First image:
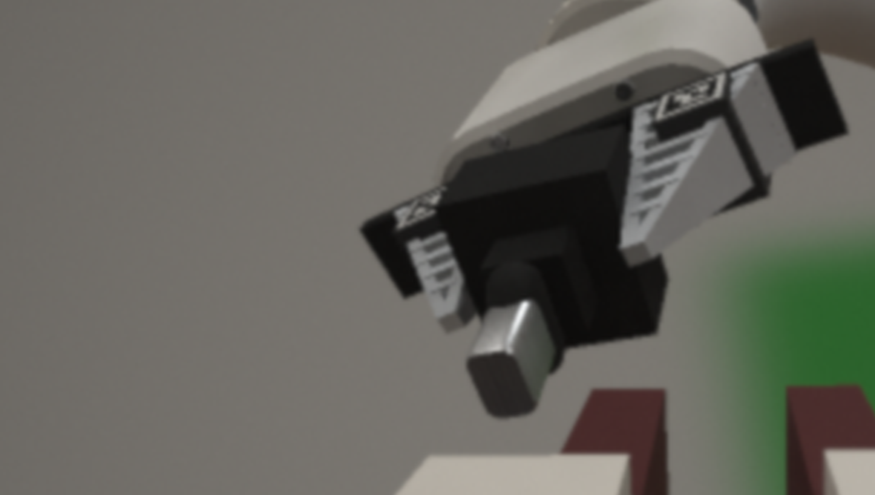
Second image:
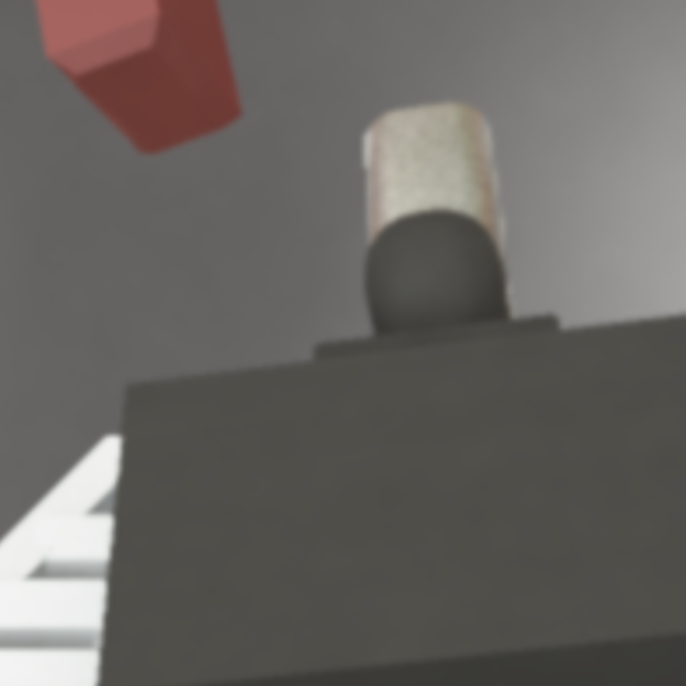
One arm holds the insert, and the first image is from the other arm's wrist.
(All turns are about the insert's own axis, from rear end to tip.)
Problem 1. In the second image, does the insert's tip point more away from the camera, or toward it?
away
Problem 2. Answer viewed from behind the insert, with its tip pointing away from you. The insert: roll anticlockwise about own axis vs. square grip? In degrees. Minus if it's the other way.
10
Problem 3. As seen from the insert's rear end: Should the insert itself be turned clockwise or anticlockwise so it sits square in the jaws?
clockwise
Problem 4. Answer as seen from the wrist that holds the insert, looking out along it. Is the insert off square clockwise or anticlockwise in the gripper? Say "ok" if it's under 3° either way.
anticlockwise
